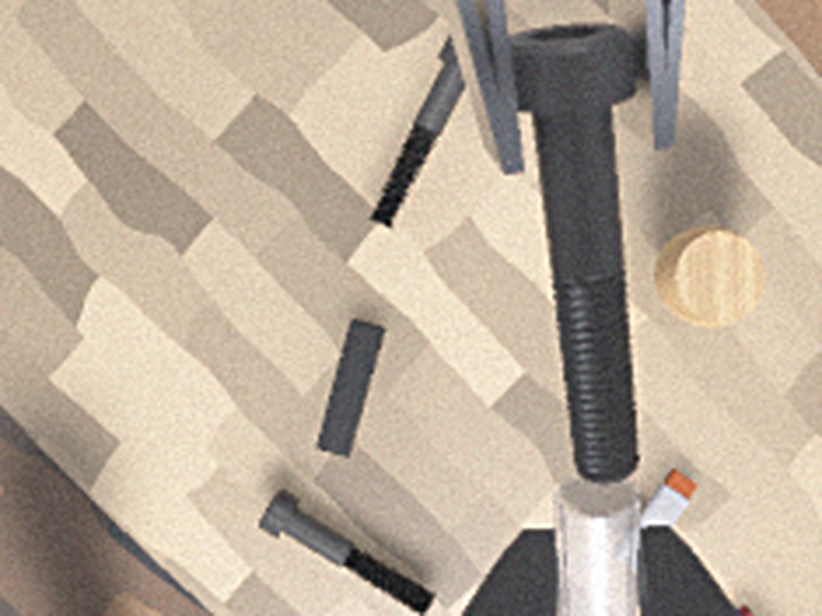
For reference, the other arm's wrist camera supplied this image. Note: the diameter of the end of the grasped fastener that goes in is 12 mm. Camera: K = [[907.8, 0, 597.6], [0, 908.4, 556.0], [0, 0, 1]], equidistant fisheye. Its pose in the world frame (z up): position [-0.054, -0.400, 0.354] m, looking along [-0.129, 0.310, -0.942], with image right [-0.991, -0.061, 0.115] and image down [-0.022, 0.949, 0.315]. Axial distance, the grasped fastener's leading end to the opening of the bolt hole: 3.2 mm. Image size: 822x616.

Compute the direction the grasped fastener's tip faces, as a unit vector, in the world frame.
[-0.19, 0.89, -0.41]
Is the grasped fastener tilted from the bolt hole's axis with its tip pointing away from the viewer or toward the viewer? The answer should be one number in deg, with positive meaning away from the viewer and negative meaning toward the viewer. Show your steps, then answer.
If it were straight, the grasped fastener would be seen about 59° from end-on
It's seen about 52° from end-on
Its back end leans 59 - 52 = 7° toward the viewer, so its tip points away from the viewer
Final answer: 7
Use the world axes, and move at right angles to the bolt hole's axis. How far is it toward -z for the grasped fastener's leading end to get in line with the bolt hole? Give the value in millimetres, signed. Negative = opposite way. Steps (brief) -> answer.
Move to the right ≈ -2.1 mm, along [-0.99, -0.08, 0.12]
Move away from the viewer ≈ -4.8 mm, along [-0.08, -0.33, -0.94]
z: -2.1 × 0.12 + -4.8 × -0.94 = 4.3 mm
Final answer: -4.3
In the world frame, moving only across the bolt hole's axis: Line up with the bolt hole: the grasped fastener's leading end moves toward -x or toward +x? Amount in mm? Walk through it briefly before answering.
Move to the right ≈ -2.1 mm, along [-0.99, -0.08, 0.12]
Move away from the viewer ≈ -4.8 mm, along [-0.08, -0.33, -0.94]
x: -2.1 × -0.99 + -4.8 × -0.08 = 2.5 mm
Final answer: 2.5 mm +x
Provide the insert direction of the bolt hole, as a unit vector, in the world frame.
[-0.11, 0.94, -0.32]
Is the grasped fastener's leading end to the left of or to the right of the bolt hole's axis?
right
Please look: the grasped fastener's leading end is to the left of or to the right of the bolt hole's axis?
right
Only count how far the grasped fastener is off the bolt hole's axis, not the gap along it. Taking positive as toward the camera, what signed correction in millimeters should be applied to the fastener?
+4.8 mm
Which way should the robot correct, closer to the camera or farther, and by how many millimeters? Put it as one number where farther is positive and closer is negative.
-4.8 mm
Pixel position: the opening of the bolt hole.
[596, 494]
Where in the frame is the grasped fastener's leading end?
[607, 465]
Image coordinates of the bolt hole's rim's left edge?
[560, 495]
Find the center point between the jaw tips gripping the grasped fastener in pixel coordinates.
[575, 145]
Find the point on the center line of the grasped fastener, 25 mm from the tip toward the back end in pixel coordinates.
[595, 344]
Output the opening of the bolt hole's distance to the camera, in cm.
16.1 cm
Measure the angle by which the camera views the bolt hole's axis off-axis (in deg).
57
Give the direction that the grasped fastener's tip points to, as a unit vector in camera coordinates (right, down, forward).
[0.08, 0.72, 0.68]
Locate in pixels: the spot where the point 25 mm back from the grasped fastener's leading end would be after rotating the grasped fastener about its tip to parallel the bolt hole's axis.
[605, 337]
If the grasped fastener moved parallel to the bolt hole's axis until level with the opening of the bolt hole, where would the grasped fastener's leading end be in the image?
[607, 479]
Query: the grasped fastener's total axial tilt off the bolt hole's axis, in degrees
7
